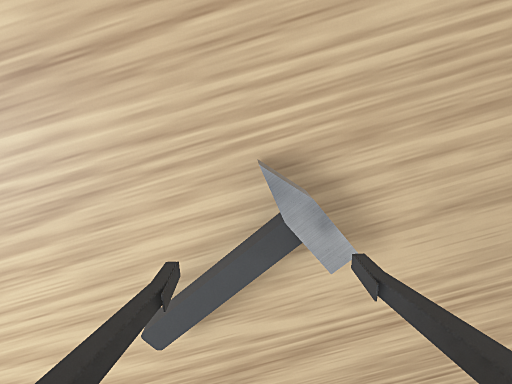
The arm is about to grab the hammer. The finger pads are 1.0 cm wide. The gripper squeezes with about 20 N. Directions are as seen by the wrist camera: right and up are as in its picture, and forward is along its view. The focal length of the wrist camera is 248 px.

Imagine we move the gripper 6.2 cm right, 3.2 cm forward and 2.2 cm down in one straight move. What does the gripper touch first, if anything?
Nothing

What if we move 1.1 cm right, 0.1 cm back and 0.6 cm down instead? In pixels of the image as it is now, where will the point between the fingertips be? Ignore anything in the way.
(285, 274)

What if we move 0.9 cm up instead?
(266, 249)
